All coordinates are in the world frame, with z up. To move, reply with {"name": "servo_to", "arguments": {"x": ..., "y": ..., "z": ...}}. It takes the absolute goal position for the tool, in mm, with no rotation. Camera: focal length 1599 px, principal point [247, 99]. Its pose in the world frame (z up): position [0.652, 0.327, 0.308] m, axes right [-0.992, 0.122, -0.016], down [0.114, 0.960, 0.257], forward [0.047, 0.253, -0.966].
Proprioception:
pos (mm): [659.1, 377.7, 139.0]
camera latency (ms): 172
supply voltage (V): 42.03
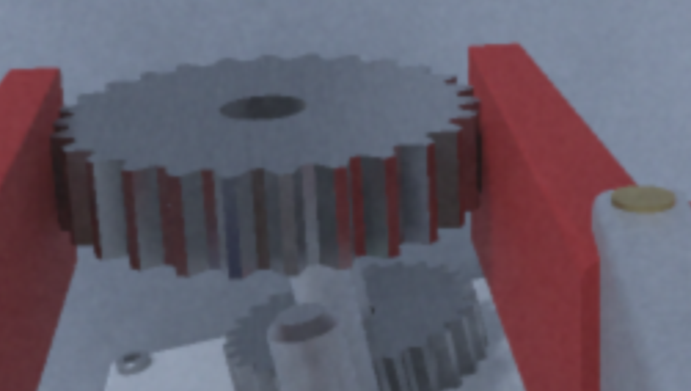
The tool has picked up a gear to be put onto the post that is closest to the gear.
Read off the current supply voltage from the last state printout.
42.03 V
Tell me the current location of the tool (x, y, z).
[659.1, 377.7, 139.0]
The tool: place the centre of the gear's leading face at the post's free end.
{"name": "servo_to", "arguments": {"x": 657.3, "y": 391.5, "z": 138.0}}
